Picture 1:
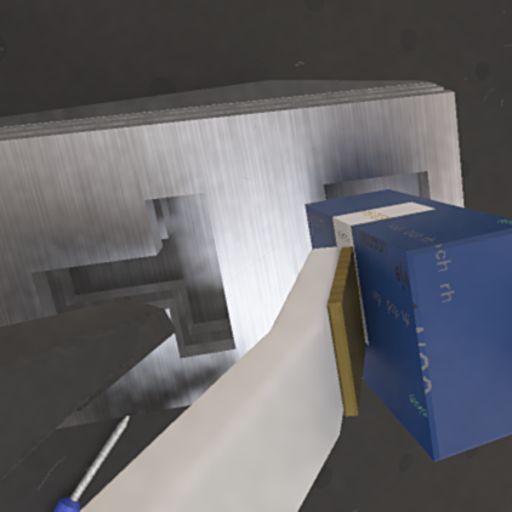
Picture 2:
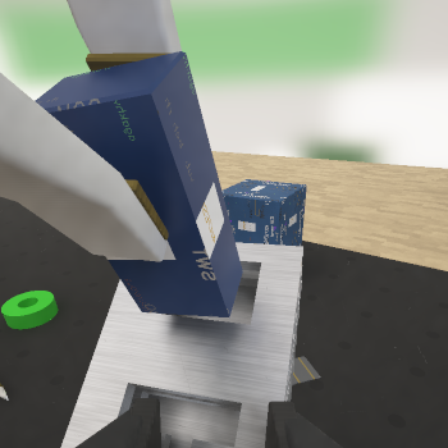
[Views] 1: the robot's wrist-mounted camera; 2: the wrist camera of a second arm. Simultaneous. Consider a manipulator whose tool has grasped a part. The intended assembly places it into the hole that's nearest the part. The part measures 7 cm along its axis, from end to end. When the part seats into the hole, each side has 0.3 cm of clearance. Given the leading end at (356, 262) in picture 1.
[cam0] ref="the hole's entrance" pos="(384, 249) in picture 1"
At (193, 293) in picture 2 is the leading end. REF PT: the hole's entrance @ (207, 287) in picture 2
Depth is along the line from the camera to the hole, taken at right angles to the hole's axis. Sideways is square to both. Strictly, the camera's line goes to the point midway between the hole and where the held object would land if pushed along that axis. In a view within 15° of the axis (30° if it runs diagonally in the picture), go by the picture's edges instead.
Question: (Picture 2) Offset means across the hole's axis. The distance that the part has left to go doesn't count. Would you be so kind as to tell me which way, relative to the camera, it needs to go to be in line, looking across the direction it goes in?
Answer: Away from the camera

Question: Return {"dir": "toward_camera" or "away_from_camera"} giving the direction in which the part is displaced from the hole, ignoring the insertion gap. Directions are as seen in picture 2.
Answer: {"dir": "toward_camera"}

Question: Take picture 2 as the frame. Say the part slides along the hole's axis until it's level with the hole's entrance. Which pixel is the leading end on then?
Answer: (199, 305)

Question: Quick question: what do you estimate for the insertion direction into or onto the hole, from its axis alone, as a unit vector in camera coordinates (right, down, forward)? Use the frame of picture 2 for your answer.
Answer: [0.19, 0.42, 0.89]

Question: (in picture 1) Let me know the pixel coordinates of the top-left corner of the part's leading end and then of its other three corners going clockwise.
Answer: (307, 206), (385, 192), (402, 313), (327, 333)

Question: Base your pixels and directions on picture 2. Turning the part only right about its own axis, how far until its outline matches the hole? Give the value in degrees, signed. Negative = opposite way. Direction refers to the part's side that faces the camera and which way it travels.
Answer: 0

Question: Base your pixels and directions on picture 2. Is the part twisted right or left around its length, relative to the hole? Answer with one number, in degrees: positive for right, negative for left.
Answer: 0

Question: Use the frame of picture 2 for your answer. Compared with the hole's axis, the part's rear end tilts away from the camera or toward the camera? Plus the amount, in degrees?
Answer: 15 degrees away

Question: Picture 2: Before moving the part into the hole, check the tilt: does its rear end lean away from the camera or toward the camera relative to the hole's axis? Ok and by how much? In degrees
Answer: 15 degrees away

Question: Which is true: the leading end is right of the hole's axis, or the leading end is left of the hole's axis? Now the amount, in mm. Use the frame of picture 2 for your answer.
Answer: 5.9 mm left

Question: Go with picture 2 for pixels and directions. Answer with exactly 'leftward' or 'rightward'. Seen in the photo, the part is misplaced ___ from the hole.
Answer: leftward

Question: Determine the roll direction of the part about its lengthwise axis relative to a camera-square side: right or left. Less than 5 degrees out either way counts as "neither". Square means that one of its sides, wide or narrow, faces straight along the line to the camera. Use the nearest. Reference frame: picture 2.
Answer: Left

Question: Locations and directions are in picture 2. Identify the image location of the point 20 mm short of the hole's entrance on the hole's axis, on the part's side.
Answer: (195, 261)

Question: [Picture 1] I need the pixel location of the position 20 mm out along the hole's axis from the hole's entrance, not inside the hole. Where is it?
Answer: (393, 275)

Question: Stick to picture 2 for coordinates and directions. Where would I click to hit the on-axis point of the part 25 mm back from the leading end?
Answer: (170, 241)

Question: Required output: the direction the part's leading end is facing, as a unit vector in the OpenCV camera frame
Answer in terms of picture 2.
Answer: [0.24, 0.63, 0.74]

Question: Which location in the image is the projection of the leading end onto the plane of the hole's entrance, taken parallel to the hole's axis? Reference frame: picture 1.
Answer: (354, 249)

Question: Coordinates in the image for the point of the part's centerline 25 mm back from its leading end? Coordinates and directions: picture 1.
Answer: (389, 282)

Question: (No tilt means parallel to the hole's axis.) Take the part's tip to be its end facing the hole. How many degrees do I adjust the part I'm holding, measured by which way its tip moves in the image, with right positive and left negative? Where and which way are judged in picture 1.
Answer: 14°

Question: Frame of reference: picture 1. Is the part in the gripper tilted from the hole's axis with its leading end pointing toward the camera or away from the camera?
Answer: Away

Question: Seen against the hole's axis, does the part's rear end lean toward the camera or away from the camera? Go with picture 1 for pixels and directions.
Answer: Toward
